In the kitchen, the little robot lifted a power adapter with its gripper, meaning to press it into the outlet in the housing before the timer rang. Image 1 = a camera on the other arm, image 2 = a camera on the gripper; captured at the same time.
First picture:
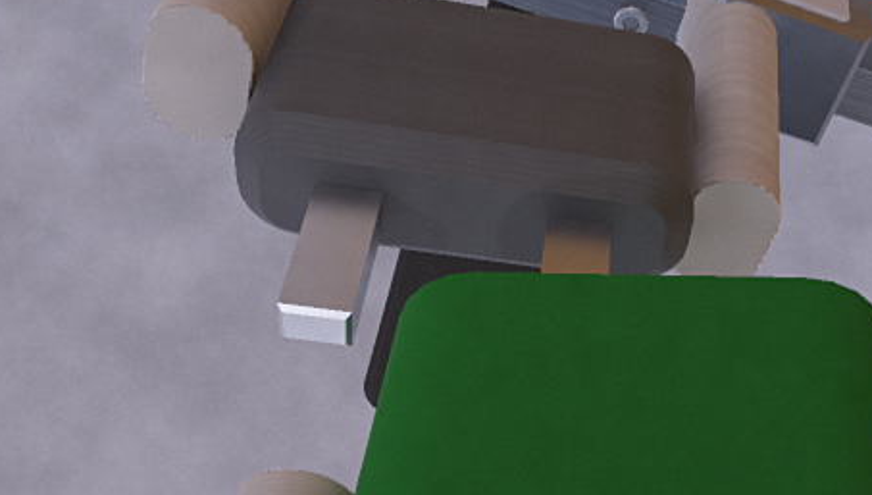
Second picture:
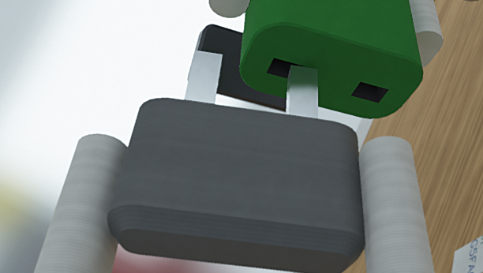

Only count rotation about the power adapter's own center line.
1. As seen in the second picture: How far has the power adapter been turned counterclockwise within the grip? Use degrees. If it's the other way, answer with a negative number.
-10

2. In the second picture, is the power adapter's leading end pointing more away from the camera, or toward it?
away

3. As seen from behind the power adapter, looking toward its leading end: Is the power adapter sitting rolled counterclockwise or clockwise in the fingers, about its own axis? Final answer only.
clockwise
